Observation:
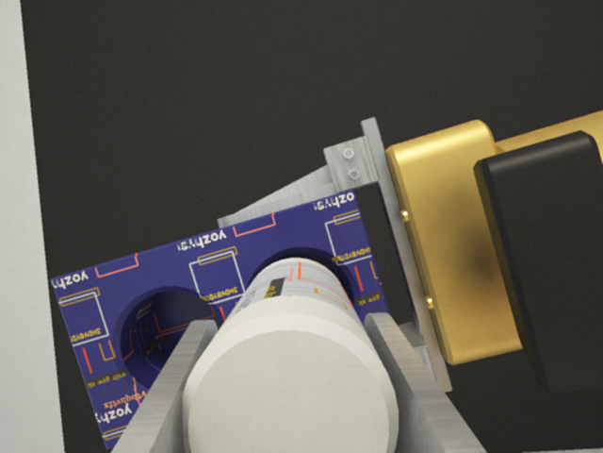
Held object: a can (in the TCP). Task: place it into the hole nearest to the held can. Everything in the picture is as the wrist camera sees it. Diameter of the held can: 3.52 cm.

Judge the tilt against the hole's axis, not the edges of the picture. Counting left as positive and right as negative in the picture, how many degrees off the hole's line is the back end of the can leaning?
2.2°

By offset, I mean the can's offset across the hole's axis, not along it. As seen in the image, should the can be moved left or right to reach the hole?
Right
